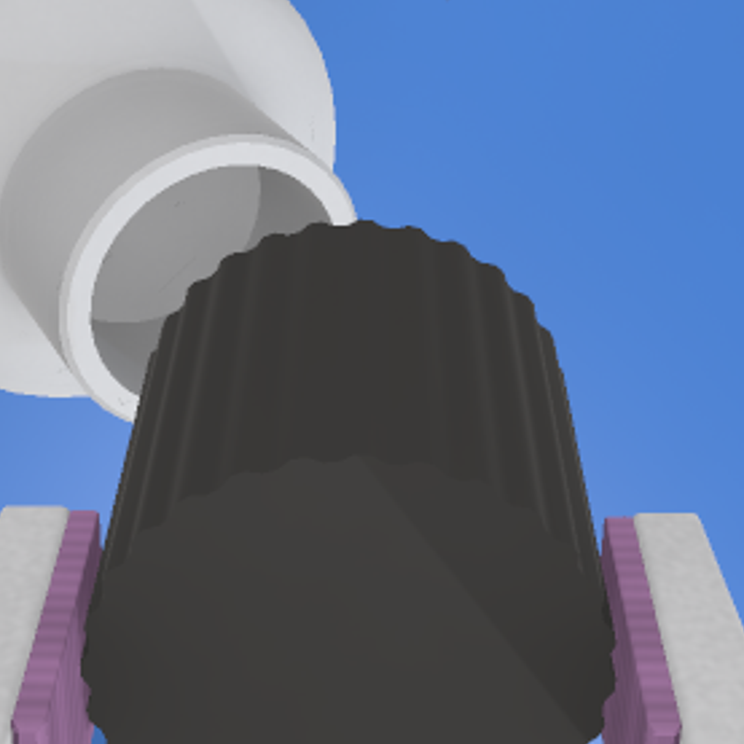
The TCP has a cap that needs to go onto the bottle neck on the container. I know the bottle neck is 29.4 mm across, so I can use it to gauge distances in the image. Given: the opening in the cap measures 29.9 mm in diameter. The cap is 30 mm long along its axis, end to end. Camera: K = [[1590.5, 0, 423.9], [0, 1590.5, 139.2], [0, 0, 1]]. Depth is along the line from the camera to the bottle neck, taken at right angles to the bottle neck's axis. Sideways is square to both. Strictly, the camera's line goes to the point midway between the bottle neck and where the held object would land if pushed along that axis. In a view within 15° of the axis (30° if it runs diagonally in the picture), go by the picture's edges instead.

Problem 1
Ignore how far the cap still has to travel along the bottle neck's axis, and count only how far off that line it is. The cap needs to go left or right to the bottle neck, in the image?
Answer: Left
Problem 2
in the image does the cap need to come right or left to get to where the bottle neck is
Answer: left
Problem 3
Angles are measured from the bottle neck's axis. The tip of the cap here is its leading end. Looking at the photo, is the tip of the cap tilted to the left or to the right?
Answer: To the right.
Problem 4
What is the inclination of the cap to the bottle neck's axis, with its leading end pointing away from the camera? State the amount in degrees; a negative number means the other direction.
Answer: 18
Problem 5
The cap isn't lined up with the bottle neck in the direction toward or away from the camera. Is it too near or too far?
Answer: Too far
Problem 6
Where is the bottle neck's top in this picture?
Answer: (219, 288)
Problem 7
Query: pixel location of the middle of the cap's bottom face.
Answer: (355, 406)
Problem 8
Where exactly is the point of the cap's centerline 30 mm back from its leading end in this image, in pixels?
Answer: (350, 673)
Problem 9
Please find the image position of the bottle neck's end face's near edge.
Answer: (127, 192)
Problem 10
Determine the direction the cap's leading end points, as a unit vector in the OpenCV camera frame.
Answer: [-0.03, -0.41, 0.91]
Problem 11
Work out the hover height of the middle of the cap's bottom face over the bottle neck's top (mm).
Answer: 20.8 mm
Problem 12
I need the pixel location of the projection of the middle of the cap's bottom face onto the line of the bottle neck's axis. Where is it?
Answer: (327, 404)
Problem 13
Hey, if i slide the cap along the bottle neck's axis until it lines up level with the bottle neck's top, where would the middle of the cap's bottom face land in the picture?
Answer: (245, 291)
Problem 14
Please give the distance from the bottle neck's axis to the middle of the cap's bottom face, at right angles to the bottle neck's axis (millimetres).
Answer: 2.7 mm
